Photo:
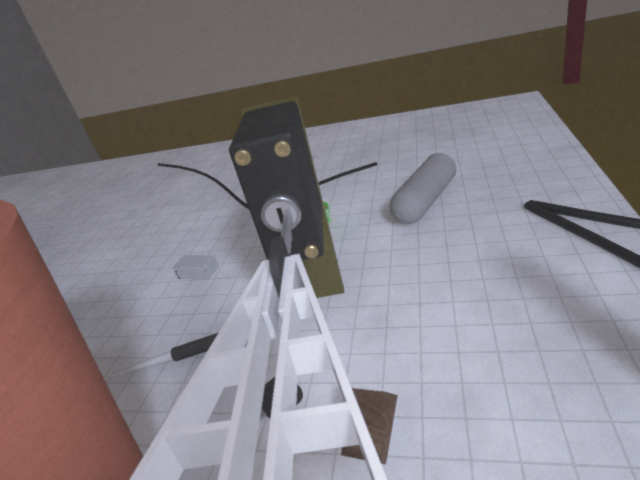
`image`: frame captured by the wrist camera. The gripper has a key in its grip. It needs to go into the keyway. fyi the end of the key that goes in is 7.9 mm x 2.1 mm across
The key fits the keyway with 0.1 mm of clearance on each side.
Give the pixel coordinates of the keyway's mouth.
[280, 215]
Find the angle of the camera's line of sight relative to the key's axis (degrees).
28
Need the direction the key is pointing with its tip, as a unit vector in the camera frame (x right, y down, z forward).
[-0.01, -0.51, 0.86]
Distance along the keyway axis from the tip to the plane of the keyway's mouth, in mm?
0 mm
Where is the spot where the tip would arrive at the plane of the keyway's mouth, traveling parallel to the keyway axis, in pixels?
[289, 214]
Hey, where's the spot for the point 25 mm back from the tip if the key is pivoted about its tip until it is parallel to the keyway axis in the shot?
[286, 245]
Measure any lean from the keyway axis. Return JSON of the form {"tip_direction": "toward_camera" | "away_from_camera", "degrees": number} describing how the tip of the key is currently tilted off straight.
{"tip_direction": "away_from_camera", "degrees": 2}
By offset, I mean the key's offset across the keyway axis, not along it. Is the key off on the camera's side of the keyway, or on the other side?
the camera's side
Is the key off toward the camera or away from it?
toward
